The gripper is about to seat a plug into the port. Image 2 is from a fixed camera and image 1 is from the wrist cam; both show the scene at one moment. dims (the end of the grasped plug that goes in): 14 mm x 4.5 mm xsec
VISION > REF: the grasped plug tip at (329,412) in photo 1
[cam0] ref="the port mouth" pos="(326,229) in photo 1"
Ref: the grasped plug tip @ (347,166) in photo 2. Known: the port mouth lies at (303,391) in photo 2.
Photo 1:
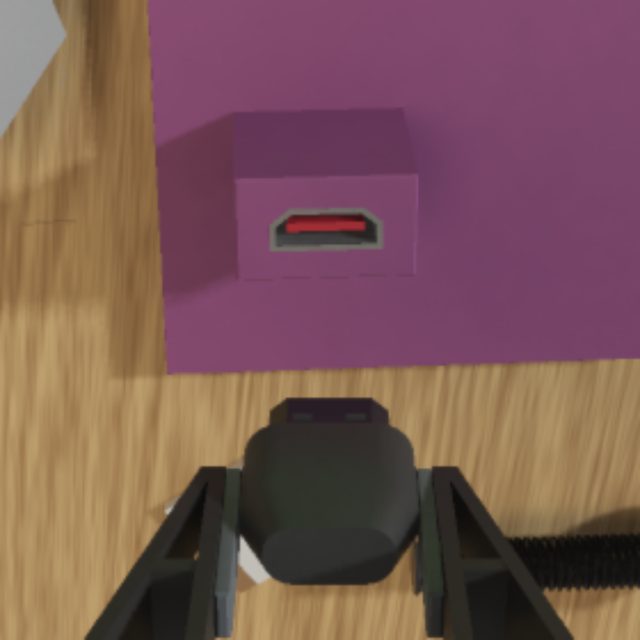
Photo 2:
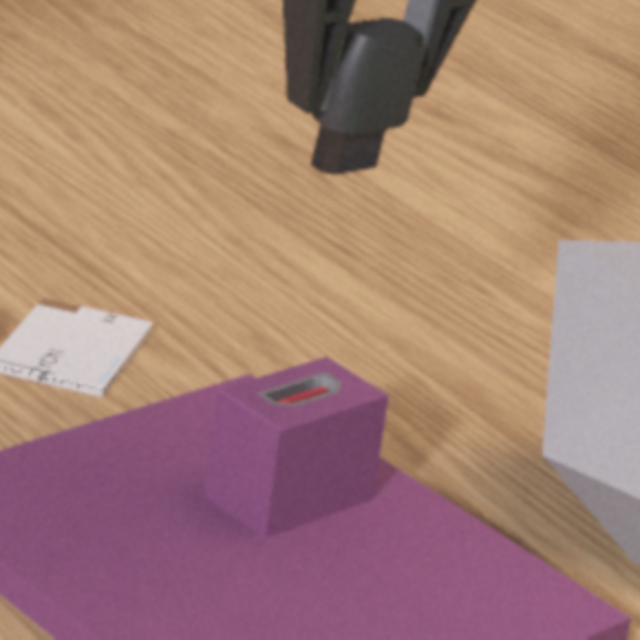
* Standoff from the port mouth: 43.7 mm
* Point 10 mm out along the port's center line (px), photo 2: (310,341)
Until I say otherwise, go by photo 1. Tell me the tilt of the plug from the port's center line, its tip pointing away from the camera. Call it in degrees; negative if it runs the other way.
4.8
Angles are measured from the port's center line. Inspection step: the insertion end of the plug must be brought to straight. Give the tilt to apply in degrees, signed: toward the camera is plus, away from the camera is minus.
4.8°
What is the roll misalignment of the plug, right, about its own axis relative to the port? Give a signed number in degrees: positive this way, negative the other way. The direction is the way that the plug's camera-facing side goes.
0.0
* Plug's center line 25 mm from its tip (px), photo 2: (380,35)
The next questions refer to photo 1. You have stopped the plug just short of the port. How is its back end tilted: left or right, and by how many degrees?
Left, 3.0°
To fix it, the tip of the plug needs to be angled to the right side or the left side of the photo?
It needs to be angled to the left side.
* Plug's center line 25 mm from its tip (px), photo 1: (329,548)
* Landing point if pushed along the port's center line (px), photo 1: (311,224)
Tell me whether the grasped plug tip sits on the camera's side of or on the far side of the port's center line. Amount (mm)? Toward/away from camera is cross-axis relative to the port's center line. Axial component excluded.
Camera's side, 1.1 mm
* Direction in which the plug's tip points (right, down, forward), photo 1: [0.00, -0.36, 0.93]
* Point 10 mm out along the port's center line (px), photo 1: (330,266)
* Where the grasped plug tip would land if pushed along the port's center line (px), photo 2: (316,390)
